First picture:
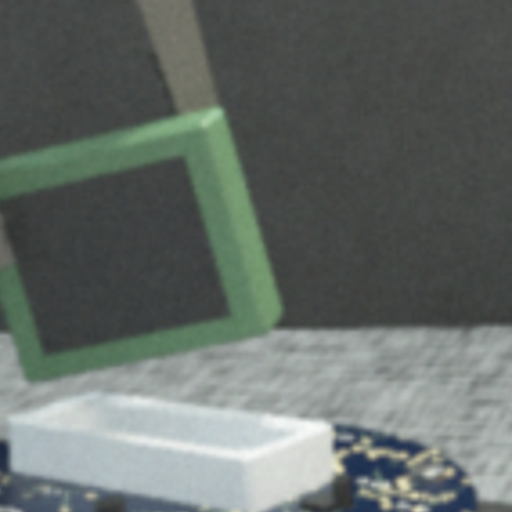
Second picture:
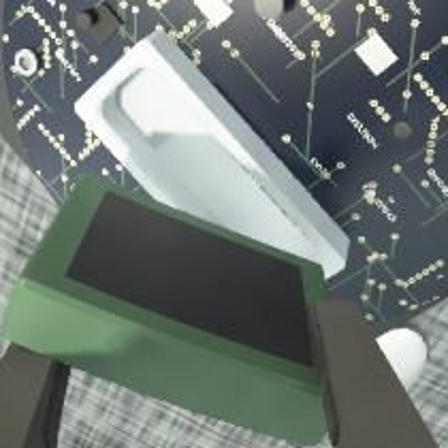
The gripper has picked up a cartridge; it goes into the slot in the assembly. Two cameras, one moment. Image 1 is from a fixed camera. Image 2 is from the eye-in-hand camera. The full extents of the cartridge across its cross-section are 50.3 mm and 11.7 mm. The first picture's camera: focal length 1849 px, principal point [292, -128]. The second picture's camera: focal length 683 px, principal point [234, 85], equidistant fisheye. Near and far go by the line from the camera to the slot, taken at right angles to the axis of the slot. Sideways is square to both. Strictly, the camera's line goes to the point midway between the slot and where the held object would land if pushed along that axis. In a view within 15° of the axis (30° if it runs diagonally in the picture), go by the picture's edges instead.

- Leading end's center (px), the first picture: [154, 350]
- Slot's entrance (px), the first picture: [164, 423]
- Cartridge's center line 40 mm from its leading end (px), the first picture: [93, 147]
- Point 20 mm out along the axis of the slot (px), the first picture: [156, 313]
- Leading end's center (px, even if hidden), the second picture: [195, 243]
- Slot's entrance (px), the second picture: [208, 187]
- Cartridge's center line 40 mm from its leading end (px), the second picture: [174, 372]
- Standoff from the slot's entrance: 12.0 mm
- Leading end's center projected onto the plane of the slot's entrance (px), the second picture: [211, 213]
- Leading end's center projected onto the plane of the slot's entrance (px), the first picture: [158, 415]
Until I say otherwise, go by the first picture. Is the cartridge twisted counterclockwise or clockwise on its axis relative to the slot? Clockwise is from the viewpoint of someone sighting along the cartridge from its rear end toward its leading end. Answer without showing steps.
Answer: Counterclockwise
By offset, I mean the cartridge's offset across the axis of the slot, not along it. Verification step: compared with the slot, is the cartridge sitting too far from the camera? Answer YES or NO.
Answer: YES
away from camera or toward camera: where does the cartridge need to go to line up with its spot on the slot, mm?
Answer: toward camera, 6.1 mm
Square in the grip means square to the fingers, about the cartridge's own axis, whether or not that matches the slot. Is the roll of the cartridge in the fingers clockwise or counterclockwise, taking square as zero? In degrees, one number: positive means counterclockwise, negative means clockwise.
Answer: -25
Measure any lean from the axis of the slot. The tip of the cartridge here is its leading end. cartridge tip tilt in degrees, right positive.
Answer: 13
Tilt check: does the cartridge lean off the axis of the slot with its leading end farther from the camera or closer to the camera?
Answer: Farther
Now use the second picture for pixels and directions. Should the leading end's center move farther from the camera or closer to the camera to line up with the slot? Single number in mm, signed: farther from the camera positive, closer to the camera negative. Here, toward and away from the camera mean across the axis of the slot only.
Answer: -5.1
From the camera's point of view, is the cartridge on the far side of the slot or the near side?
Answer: The far side
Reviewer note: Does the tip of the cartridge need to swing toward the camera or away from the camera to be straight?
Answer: The tip needs to swing 10° toward the camera.
